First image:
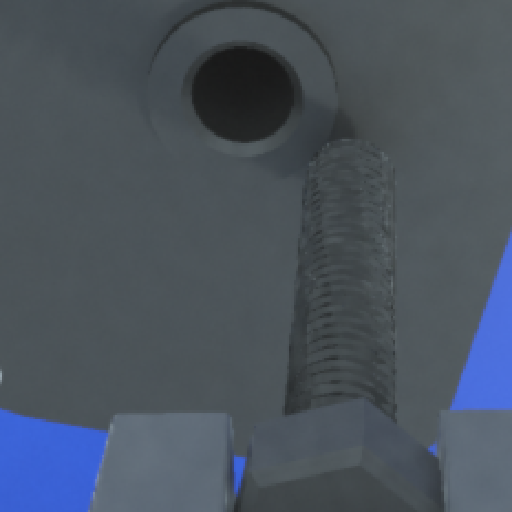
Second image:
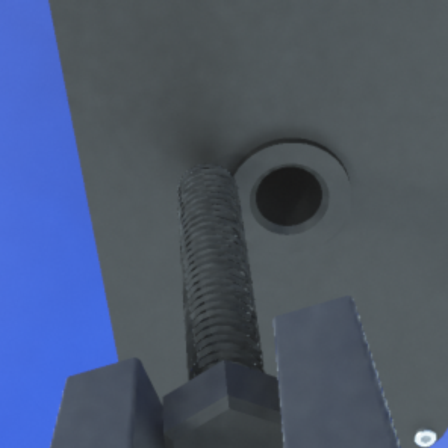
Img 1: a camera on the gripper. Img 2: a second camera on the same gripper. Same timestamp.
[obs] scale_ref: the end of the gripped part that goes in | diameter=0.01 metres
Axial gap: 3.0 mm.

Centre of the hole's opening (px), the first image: (242, 99)
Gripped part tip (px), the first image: (350, 178)
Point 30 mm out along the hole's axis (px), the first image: (230, 237)
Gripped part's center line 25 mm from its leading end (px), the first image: (345, 292)
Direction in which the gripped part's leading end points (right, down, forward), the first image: [0.03, -0.61, 0.79]
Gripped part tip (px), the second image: (207, 189)
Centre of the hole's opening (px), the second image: (289, 200)
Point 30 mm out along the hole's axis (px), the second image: (303, 301)
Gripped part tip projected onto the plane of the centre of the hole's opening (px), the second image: (207, 181)
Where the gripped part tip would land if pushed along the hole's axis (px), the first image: (349, 166)
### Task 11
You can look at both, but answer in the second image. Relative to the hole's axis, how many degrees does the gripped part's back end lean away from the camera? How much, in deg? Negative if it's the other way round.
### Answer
+1
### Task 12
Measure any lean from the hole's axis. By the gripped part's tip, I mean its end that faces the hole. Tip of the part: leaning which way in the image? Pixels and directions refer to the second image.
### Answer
Left
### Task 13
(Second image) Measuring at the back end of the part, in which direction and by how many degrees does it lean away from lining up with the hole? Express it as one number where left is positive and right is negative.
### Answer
-2°
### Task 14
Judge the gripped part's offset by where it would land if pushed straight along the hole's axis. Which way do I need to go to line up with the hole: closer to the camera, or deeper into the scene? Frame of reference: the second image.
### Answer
Deeper into the scene.
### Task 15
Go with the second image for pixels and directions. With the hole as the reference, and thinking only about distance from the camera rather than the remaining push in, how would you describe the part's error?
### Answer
Closer to the camera than the target
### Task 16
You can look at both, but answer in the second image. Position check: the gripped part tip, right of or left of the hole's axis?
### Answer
Left
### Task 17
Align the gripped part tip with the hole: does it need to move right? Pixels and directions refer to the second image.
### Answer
Yes
